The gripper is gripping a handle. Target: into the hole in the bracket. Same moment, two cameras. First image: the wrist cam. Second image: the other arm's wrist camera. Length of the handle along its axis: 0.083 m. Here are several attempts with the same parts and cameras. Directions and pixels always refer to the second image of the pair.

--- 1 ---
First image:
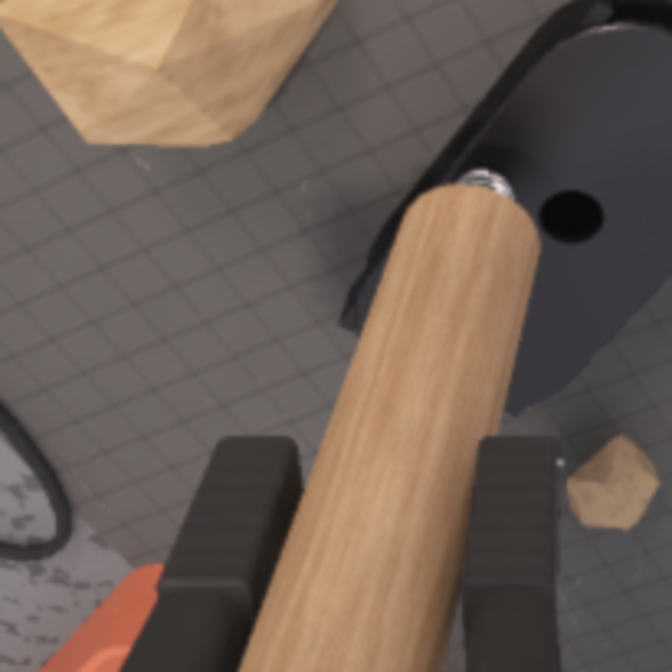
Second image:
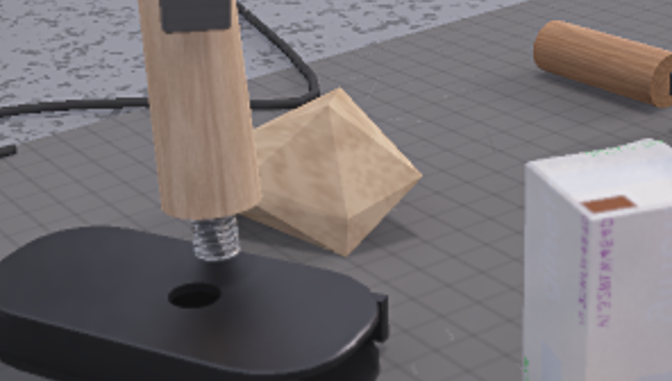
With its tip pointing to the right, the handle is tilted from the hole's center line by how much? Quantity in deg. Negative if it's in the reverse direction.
2
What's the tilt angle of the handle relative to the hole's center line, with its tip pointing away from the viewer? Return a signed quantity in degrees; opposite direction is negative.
-5
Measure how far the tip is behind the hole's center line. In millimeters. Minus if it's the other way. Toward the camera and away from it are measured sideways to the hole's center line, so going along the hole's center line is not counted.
14.6
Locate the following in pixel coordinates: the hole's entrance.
[194, 295]
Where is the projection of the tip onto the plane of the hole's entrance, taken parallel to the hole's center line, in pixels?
[218, 261]
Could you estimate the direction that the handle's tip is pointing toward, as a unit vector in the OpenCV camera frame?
[0.13, 0.94, 0.30]

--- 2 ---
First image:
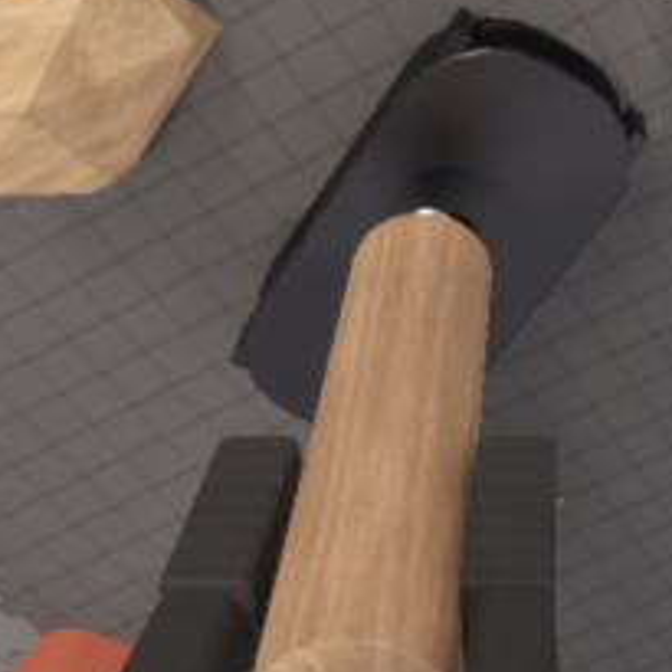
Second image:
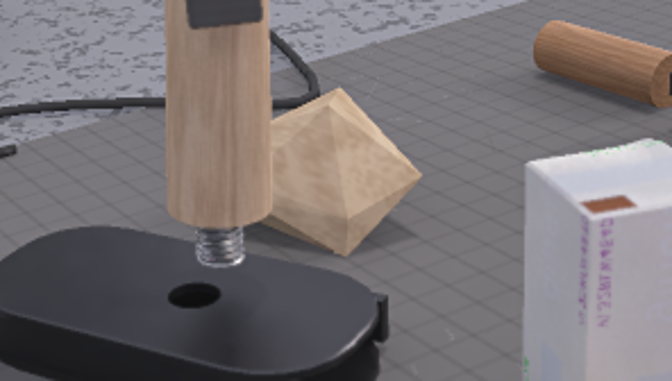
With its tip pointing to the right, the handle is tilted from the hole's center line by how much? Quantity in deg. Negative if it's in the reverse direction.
-4
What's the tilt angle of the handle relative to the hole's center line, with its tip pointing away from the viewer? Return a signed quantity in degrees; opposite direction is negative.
0
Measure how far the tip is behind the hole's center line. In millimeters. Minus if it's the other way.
2.7
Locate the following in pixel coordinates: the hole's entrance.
[194, 295]
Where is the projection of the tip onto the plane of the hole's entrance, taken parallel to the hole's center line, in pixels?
[222, 286]
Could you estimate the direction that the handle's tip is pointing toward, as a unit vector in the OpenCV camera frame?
[0.03, 0.92, 0.39]

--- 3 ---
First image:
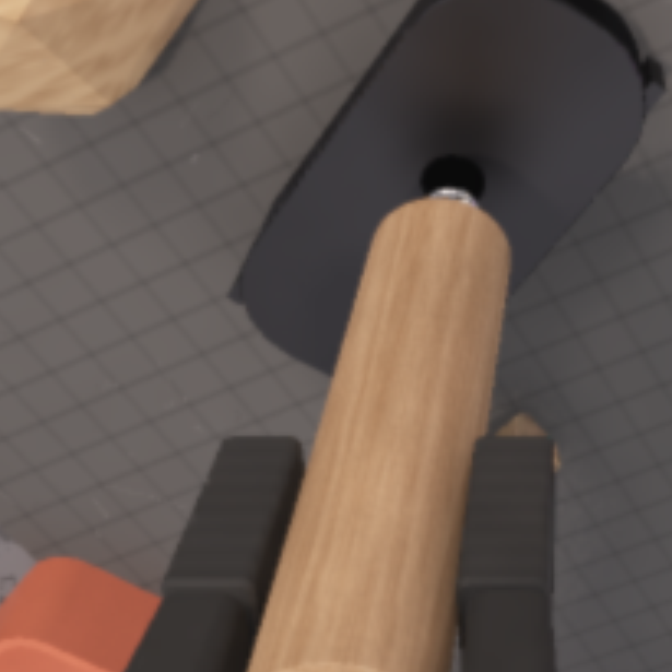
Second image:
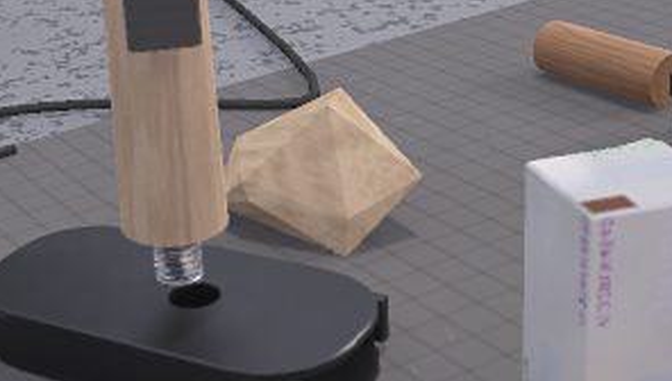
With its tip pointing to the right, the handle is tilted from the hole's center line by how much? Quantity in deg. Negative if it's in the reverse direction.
0
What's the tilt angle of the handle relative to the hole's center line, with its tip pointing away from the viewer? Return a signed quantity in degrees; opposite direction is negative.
-1
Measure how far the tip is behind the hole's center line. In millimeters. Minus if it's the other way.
-0.1
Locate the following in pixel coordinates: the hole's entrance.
[194, 295]
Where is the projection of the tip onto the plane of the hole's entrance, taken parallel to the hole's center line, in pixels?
[181, 296]
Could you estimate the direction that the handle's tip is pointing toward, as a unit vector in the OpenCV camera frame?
[0.09, 0.92, 0.38]

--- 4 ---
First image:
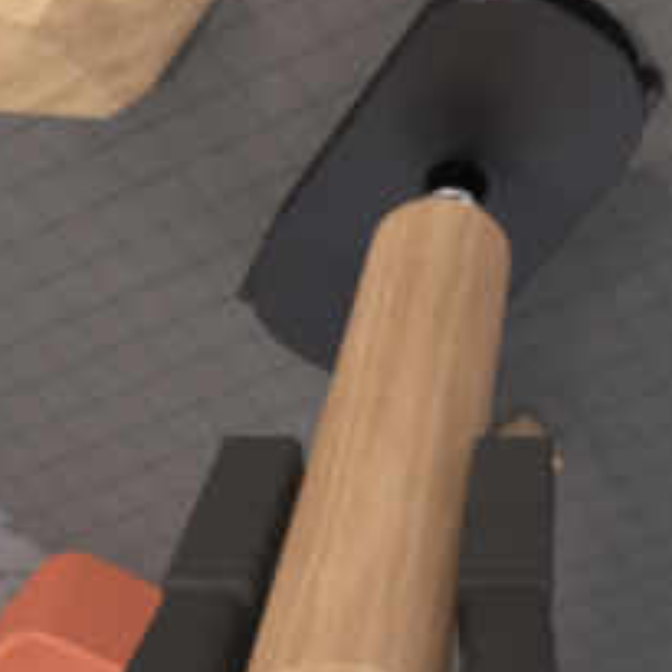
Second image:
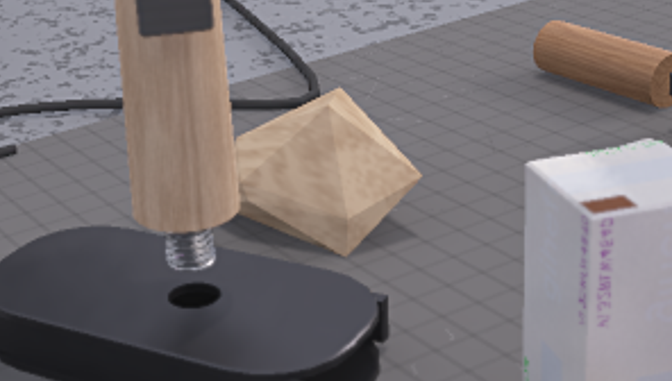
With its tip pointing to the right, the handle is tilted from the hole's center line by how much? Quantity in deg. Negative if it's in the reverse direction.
0
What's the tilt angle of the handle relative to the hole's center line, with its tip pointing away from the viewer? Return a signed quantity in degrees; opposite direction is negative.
0
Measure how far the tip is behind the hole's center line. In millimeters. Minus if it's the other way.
0.0
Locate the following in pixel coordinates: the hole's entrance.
[194, 295]
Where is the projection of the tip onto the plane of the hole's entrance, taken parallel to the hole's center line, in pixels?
[194, 295]
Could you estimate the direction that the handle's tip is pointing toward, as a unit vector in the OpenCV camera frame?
[0.09, 0.92, 0.39]
